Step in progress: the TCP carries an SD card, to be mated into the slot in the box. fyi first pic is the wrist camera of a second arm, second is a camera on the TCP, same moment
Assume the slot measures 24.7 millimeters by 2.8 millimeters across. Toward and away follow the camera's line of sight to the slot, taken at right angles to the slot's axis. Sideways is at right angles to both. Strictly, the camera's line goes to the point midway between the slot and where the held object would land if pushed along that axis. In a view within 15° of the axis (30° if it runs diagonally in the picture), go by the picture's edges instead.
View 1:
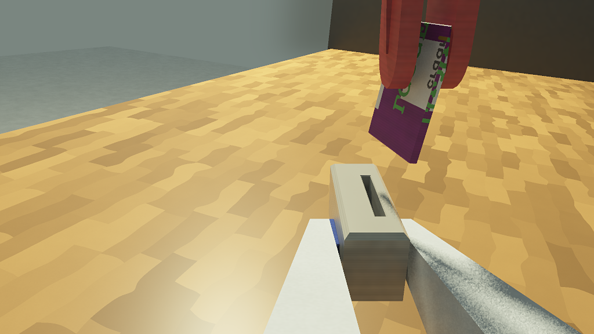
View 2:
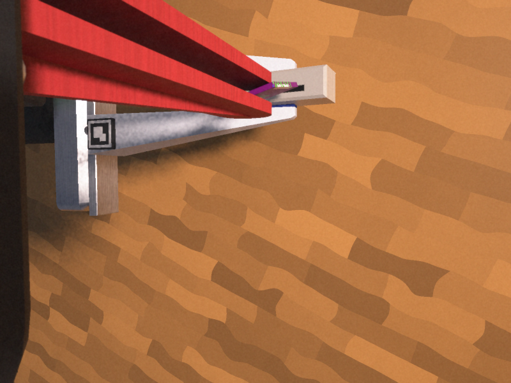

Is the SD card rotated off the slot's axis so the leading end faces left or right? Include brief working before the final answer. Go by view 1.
Leading end at [390, 147]
30 mm back along its center line: [423, 31]
If it were straight, that would be at [400, 29]
The difference has a component of 23.0 px right
At about 4.29 px/mm, that's 23.0 / 4.29 = 5.4 mm
Its tail end leans asin(5.4 / 30) = 10° that way, so its leading end points left
So: Left
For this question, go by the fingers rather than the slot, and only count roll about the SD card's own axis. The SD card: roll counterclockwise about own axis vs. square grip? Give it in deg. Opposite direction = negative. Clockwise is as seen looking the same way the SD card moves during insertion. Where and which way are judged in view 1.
15
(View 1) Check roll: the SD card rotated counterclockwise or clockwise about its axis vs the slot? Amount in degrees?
15° counterclockwise
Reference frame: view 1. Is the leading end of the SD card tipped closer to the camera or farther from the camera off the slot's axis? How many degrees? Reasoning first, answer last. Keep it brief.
If it were straight, the SD card would be seen about 70° from end-on
It's seen about 76° from end-on
Its tail end leans 76 - 70 = 6° farther from the camera, so its leading end points closer to the camera
So: 6° closer
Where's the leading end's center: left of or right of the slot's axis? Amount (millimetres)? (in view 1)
3.6 mm right
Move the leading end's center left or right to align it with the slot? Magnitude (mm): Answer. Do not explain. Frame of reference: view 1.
3.6 mm left
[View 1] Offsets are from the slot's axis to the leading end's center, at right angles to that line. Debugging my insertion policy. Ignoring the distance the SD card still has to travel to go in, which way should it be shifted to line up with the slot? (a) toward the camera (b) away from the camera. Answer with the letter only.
a
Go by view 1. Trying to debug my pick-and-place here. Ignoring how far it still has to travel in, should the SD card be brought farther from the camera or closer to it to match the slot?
Closer
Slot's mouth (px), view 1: [372, 193]
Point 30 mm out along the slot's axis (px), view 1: [380, 84]
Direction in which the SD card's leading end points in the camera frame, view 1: [-0.19, 0.92, 0.34]
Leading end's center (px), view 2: [273, 93]
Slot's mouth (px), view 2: [279, 90]
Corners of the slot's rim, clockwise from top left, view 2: [255, 89], [303, 84], [303, 90], [255, 95]
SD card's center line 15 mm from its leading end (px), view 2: [261, 94]
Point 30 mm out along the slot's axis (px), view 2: [252, 77]
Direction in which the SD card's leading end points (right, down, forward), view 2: [0.38, -0.24, 0.90]
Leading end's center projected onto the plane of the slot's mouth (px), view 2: [283, 98]
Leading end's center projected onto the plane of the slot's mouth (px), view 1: [386, 190]
